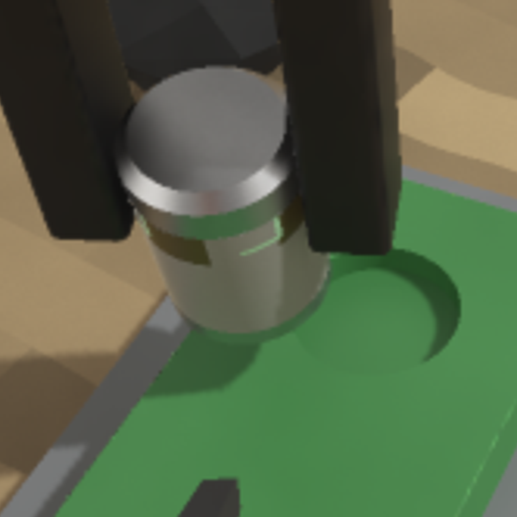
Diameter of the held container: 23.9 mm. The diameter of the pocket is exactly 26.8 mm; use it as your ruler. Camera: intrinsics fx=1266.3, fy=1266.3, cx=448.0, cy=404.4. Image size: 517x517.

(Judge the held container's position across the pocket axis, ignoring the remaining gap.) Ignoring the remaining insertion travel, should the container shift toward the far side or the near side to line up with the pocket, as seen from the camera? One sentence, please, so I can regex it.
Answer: It should shift toward the far side.
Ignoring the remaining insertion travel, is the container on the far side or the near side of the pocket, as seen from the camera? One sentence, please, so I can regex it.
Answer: It is on the near side.
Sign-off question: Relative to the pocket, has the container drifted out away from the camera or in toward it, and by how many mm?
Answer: In toward the camera, 2.1 mm
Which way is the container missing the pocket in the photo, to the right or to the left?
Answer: It's missing it to the left.
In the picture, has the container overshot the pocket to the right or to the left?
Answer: It has overshot to the left.
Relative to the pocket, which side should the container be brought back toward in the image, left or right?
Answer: Right
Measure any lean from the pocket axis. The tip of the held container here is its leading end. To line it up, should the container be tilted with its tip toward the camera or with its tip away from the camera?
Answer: Tilt it 8° with its tip toward the camera.
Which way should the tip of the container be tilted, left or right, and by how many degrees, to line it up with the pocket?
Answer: Left, 2 degrees
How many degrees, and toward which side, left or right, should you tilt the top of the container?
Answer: 2 degrees, right
